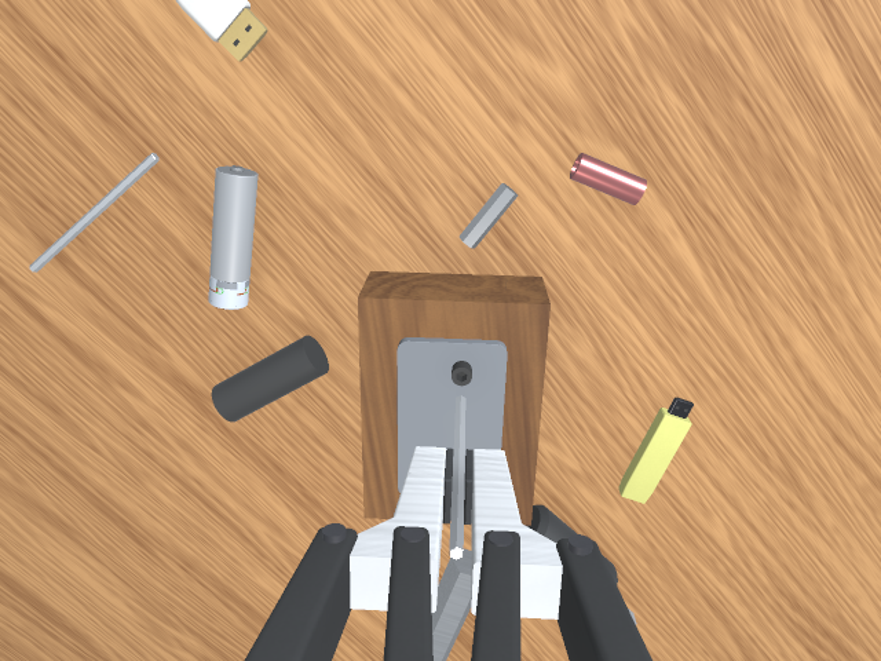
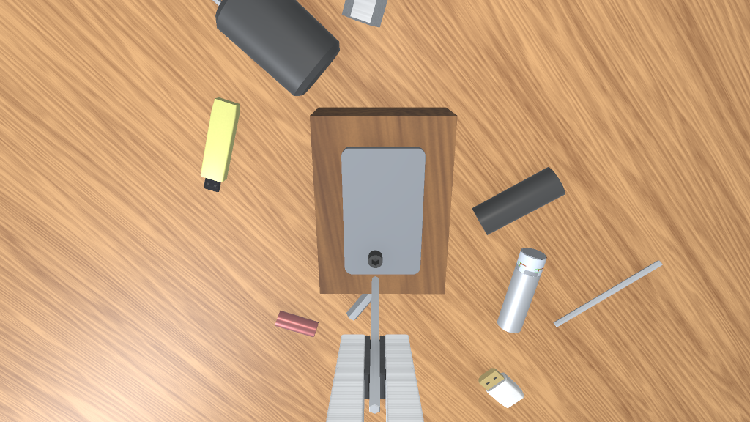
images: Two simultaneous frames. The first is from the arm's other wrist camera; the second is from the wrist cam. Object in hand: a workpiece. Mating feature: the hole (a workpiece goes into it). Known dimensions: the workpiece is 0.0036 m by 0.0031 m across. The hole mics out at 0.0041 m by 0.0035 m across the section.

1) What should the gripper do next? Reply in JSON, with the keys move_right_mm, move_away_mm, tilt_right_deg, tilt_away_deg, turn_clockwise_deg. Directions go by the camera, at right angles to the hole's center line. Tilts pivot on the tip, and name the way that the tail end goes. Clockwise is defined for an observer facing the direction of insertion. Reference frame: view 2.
{"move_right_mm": 0.0, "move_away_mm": 0.0, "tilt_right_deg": 0, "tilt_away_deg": 0, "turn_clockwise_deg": 0}
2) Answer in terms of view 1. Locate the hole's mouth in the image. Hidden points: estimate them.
[461, 376]
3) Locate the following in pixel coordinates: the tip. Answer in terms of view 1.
[460, 399]
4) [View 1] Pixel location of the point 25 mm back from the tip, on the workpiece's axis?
[459, 442]
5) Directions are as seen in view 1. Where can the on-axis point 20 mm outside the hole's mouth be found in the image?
[460, 405]
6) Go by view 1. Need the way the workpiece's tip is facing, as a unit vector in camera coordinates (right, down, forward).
[0.04, -0.38, 0.92]
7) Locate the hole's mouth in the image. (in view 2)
[375, 261]
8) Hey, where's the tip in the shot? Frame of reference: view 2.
[375, 279]
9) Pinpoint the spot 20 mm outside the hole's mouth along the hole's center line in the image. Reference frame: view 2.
[375, 283]
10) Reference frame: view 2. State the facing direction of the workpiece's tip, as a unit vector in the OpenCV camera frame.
[0.00, -0.36, 0.93]
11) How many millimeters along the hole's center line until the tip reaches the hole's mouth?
16.2 mm
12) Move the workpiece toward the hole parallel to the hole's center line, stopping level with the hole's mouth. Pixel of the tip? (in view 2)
[375, 261]
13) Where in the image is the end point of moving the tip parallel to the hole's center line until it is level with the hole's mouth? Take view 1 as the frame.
[461, 376]
